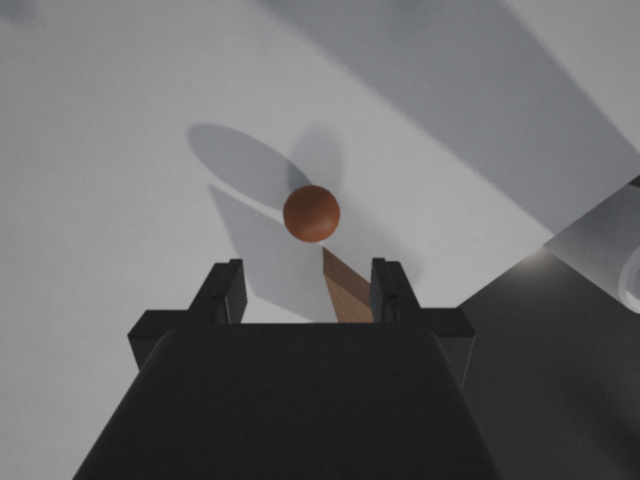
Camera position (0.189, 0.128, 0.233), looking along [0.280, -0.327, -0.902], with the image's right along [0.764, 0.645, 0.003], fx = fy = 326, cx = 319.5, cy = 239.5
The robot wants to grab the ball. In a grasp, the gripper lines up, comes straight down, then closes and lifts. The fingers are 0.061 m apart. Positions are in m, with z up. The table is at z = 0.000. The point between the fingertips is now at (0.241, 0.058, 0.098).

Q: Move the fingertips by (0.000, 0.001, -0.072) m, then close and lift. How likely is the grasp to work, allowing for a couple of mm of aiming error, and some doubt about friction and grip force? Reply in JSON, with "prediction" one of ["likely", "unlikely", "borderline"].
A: {"prediction": "borderline"}

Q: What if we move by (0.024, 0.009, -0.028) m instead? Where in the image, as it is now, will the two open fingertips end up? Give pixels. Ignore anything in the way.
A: (298, 268) and (403, 267)

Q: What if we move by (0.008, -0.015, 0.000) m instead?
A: (240, 309) and (360, 308)

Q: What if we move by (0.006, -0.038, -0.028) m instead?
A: (228, 301) and (328, 300)
